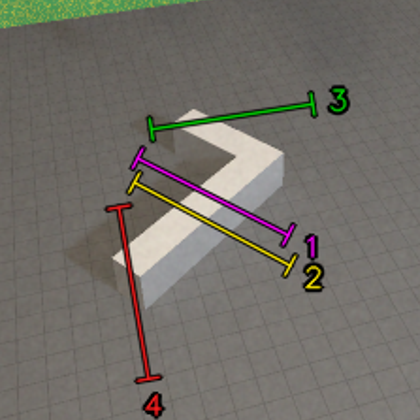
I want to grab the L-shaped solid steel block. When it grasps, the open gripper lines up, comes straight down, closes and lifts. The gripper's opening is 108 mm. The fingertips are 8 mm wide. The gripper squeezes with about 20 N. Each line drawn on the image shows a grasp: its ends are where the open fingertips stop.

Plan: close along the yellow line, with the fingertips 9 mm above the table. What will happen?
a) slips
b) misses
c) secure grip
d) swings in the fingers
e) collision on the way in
c
